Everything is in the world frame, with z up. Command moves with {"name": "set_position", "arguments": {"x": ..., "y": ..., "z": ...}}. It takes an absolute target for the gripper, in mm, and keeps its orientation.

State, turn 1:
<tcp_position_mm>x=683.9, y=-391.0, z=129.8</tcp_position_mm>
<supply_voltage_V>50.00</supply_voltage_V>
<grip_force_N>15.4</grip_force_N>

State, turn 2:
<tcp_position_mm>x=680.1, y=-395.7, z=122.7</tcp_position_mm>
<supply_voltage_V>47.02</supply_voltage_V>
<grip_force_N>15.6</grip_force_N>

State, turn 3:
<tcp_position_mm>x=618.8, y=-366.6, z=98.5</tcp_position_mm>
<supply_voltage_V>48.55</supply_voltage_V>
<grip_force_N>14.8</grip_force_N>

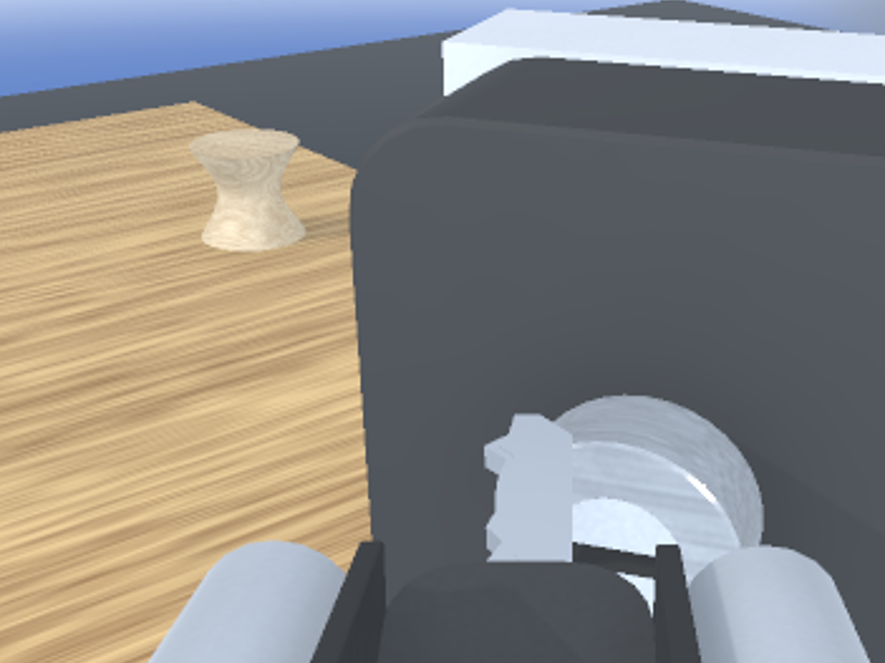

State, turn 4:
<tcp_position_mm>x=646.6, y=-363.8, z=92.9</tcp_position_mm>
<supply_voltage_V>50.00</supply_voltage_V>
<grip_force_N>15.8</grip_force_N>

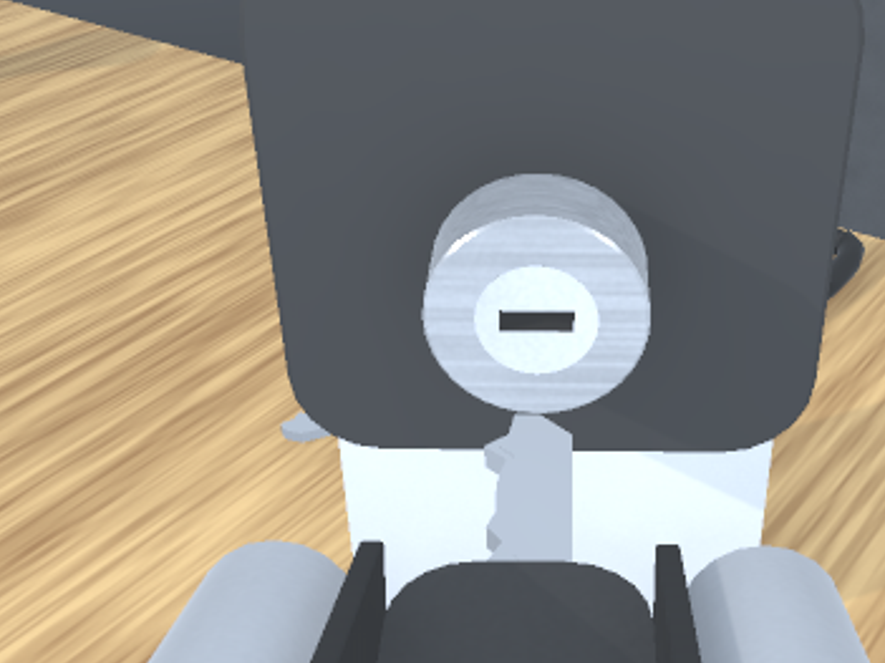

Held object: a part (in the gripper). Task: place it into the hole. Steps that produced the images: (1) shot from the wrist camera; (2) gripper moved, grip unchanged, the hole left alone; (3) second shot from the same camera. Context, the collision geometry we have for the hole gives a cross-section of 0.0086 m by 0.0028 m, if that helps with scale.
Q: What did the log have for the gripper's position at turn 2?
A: x=680.1, y=-395.7, z=122.7

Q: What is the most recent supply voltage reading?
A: 50.00 V

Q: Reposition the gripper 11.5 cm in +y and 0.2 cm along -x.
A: {"name": "set_position", "arguments": {"x": 644.6, "y": -248.8, "z": 92.9}}
